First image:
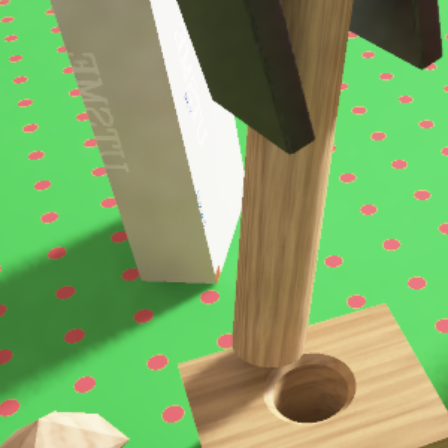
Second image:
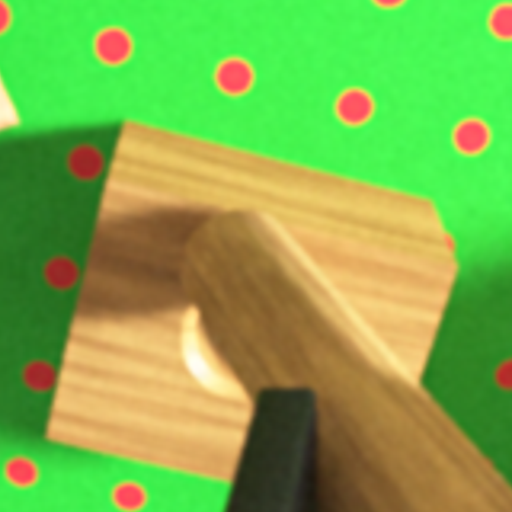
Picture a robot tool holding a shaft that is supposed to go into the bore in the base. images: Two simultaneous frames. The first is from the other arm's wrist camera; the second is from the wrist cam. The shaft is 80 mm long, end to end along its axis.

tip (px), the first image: [268, 344]
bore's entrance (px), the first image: [309, 387]
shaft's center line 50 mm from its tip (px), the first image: [294, 98]
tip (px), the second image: [237, 265]
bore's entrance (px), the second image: [252, 339]
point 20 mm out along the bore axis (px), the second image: [254, 415]
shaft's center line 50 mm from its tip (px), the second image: [381, 462]
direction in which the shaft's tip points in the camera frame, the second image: [-0.36, -0.28, 0.89]
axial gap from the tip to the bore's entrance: 3.6 mm
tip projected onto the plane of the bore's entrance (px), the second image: [238, 253]
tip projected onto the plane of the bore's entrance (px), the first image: [270, 356]
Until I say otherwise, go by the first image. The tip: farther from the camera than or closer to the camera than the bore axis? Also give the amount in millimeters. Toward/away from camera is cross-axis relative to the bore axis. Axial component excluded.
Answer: farther, 9.6 mm
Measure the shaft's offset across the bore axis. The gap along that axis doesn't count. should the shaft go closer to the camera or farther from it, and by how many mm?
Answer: closer to the camera, 9.6 mm
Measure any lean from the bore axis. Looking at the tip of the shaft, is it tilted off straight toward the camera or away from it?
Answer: Toward
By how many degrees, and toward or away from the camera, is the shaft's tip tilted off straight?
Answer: 7 degrees, toward the camera.
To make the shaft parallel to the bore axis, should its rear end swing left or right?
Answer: left
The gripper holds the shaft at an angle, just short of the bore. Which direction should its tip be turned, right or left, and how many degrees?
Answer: Right, 13 degrees
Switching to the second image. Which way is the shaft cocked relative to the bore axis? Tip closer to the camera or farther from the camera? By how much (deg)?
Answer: farther, 1°
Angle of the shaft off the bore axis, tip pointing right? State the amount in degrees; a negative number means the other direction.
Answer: -15
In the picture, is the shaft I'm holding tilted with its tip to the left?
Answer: Yes
